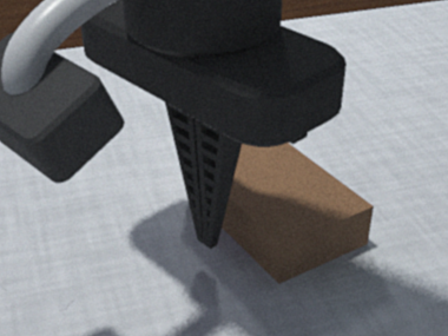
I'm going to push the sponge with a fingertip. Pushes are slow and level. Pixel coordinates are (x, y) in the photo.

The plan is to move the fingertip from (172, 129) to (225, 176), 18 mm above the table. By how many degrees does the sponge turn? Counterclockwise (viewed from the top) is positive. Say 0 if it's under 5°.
9
